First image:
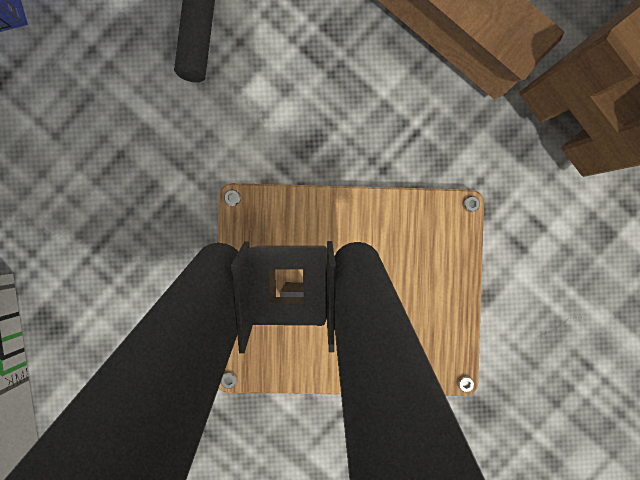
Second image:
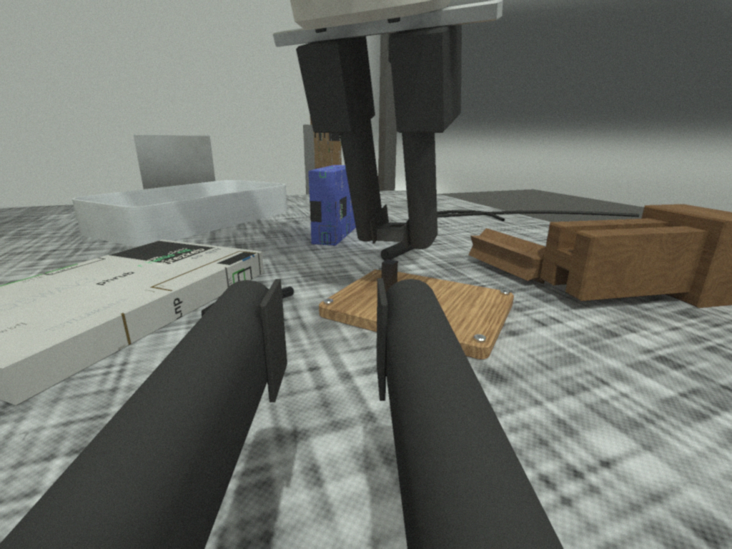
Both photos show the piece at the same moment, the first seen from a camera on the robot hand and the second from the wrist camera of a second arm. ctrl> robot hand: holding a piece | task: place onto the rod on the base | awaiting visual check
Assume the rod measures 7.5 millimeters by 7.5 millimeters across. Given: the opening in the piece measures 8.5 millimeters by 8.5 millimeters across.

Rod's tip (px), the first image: [291, 304]
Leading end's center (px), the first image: [291, 281]
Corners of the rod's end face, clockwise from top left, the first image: [280, 291], [304, 292], [303, 316], [279, 315]
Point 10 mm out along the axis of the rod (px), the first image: [289, 311]
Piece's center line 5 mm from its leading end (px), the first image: [288, 284]
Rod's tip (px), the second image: [389, 261]
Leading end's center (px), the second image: [397, 237]
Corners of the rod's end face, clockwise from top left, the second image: [381, 262], [387, 259], [398, 261], [392, 264]
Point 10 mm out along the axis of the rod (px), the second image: [390, 245]
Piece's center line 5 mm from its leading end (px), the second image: [396, 229]
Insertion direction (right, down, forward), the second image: [-0.01, 0.94, 0.34]
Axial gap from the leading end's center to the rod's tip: 13.0 mm
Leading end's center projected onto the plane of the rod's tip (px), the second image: [396, 258]
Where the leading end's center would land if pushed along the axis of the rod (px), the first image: [294, 275]
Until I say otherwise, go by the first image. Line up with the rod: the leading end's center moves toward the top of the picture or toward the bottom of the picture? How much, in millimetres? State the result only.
8.9 mm down
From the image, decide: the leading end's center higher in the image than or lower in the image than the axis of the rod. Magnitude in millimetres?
8.9 mm higher
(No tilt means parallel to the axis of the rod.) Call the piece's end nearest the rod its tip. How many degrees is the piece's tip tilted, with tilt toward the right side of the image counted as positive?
5.2°
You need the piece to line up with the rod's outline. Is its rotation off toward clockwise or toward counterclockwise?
It's off toward counterclockwise.
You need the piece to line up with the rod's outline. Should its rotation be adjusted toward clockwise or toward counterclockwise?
It should be adjusted toward clockwise.
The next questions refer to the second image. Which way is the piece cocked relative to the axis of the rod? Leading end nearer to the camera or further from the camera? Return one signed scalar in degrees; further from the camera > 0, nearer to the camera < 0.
-0.9
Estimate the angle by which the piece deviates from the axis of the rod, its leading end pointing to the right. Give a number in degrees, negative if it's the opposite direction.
5.3
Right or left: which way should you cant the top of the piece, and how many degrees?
Right, 5.3 degrees
